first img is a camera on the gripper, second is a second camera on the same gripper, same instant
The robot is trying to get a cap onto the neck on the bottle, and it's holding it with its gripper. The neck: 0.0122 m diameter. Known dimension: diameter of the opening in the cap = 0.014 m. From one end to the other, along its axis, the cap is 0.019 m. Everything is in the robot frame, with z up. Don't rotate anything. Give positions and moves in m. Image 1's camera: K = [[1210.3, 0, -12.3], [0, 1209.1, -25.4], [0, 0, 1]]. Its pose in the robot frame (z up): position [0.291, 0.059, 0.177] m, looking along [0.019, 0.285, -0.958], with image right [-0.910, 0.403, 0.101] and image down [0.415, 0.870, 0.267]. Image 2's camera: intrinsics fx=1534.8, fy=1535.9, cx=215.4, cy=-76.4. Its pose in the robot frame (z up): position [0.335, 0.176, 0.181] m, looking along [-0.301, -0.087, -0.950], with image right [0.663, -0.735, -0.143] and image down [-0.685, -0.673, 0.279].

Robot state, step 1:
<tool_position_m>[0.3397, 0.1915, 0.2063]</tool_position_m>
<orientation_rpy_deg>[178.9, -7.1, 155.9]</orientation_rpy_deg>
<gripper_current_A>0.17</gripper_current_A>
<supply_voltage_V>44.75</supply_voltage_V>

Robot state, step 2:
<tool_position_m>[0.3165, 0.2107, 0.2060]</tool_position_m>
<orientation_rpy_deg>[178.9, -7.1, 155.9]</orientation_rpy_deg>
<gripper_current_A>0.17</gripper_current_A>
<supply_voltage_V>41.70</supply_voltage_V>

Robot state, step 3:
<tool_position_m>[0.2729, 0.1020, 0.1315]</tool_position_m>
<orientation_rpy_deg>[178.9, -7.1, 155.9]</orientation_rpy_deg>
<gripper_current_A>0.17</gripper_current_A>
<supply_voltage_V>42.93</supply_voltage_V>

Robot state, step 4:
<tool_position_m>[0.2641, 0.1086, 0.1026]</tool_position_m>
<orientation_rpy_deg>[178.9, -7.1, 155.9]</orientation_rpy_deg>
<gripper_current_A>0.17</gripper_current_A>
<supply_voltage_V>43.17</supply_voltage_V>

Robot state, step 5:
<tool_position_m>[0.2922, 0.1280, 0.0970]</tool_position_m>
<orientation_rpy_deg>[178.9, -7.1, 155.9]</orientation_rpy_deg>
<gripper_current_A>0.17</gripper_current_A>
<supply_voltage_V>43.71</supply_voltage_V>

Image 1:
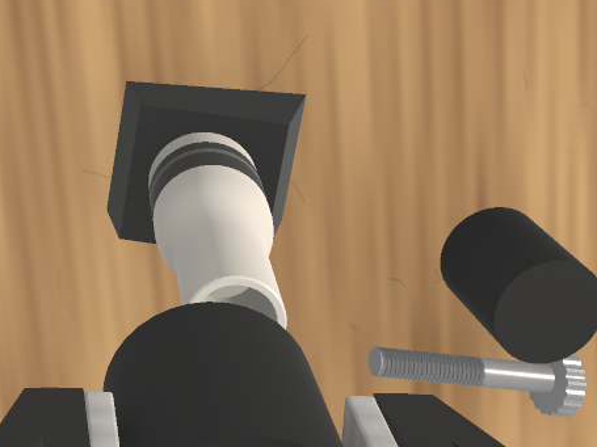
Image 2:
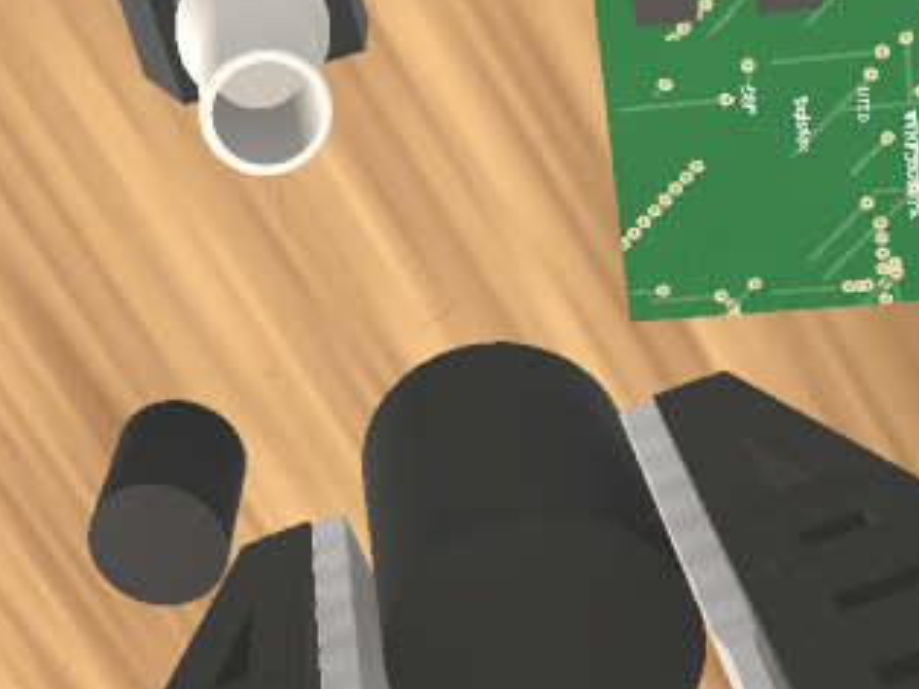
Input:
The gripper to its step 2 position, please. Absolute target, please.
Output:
[0.3165, 0.2107, 0.2060]
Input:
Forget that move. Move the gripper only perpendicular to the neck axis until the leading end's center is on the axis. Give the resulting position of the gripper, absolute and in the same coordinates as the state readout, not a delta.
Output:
[0.2913, 0.1452, 0.0987]
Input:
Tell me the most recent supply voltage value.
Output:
43.71 V
